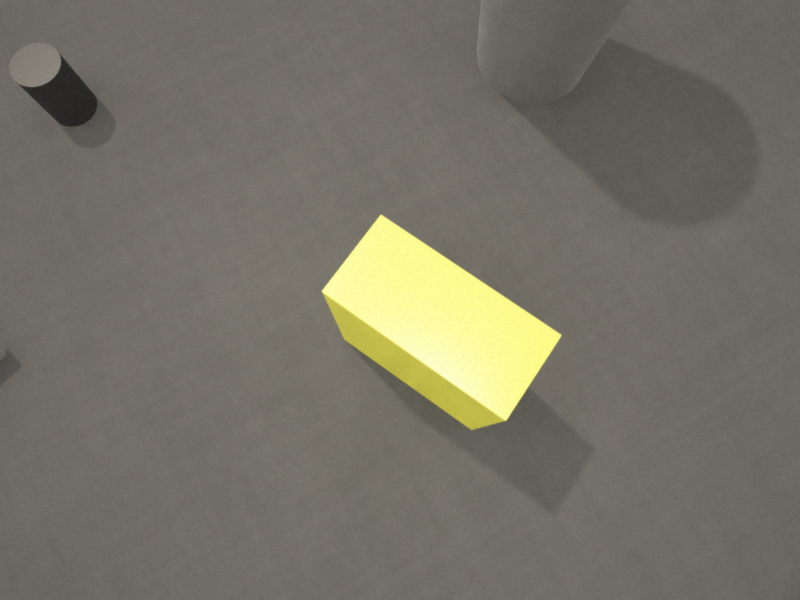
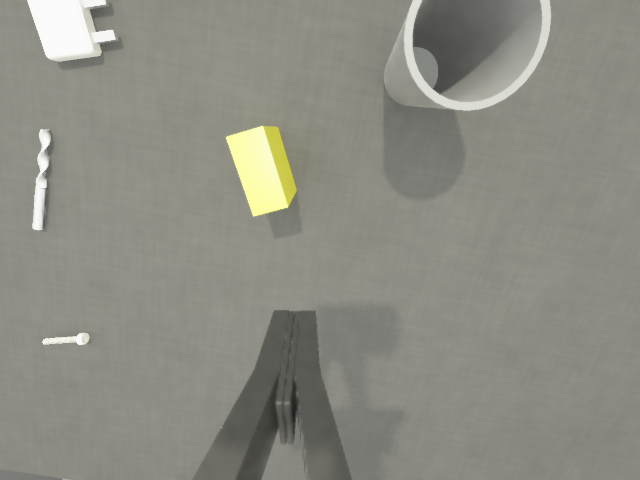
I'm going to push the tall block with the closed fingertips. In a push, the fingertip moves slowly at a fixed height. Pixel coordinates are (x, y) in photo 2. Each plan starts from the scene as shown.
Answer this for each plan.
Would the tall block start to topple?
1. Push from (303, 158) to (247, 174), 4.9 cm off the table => Yes.
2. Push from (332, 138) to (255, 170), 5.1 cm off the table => Yes.
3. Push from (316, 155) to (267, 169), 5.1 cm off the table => Yes.
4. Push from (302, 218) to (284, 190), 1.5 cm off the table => No.
